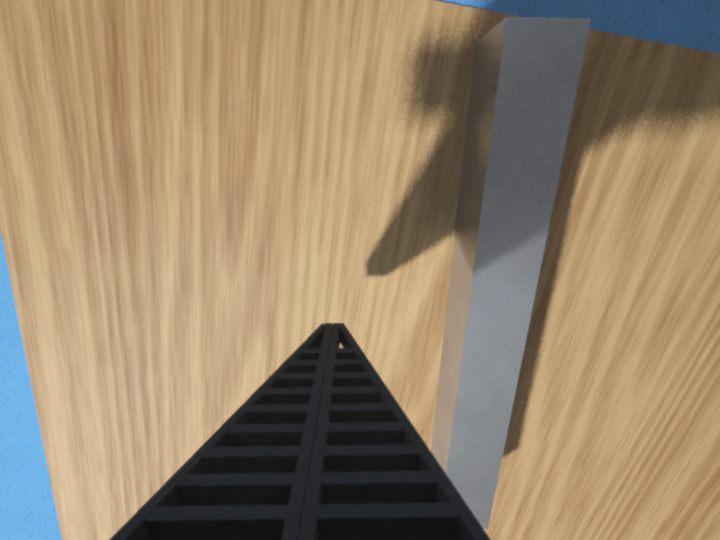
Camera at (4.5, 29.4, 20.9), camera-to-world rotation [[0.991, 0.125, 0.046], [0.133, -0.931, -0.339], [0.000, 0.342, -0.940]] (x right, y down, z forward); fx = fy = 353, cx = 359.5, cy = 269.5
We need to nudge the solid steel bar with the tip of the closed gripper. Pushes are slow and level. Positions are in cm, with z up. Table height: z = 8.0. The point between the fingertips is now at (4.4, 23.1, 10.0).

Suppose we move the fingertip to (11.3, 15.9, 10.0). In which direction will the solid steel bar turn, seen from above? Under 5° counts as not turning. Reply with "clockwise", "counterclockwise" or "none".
counterclockwise

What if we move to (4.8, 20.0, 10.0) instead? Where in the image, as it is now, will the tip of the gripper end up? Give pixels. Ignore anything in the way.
(336, 403)

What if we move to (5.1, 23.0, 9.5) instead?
(353, 330)
